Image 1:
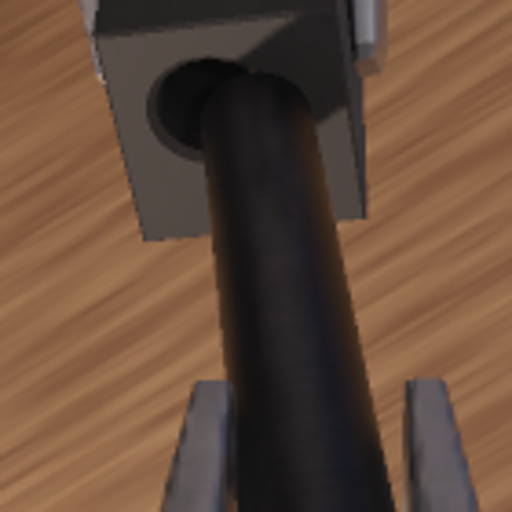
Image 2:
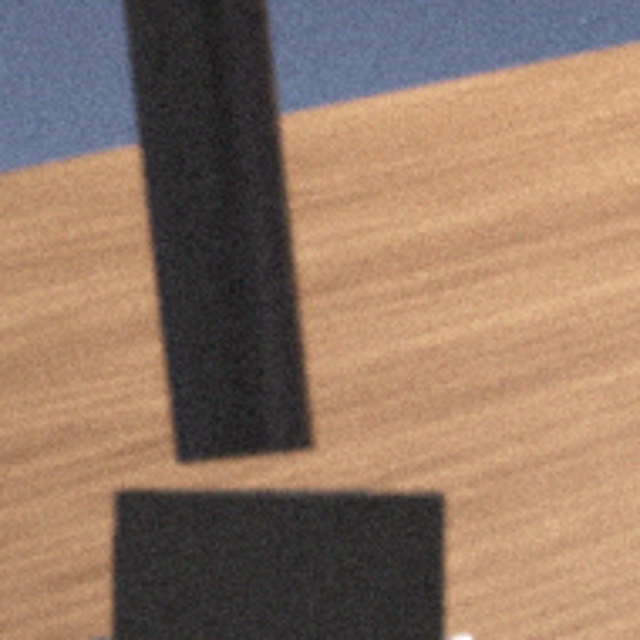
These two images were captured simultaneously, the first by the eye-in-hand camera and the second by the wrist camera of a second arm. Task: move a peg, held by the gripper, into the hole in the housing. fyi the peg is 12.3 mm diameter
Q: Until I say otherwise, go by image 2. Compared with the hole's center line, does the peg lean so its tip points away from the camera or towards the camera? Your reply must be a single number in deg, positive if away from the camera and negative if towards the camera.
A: +6
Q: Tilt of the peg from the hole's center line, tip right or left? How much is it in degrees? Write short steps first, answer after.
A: Tip at (246, 457)
30 mm back along its center line: (206, 105)
If it were straight, that would be at (249, 112)
The difference has a component of 41.4 px left
At about 11.67 px/mm, that's 41.4 / 11.67 = 3.5 mm
Its tail end leans asin(3.5 / 30) = 7° that way, so its tip points right
Answer: right, 7°
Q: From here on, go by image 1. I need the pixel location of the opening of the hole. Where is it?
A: (211, 111)
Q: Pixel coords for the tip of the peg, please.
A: (256, 123)
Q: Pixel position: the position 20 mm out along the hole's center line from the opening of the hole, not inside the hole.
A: (202, 221)
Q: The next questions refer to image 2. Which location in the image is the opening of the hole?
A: (306, 498)
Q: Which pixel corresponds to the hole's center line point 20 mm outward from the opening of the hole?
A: (308, 267)
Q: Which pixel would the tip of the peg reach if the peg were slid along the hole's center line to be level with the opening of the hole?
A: (245, 498)
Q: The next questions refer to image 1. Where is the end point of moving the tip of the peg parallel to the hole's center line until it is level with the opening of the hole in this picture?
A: (257, 105)
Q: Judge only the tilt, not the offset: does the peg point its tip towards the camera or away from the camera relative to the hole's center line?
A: away
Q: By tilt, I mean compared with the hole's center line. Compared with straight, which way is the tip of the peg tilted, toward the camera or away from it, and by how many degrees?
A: Away from the camera, 8°
